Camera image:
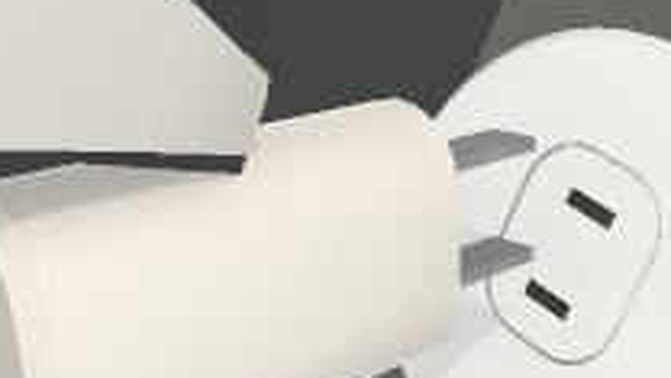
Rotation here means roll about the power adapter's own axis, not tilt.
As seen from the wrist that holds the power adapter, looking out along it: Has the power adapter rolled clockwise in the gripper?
No

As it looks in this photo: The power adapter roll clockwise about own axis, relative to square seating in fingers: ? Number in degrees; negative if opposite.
-17

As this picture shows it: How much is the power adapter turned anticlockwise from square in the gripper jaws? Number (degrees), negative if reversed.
17

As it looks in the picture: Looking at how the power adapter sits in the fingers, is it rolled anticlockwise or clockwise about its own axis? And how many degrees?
Anticlockwise, 17°
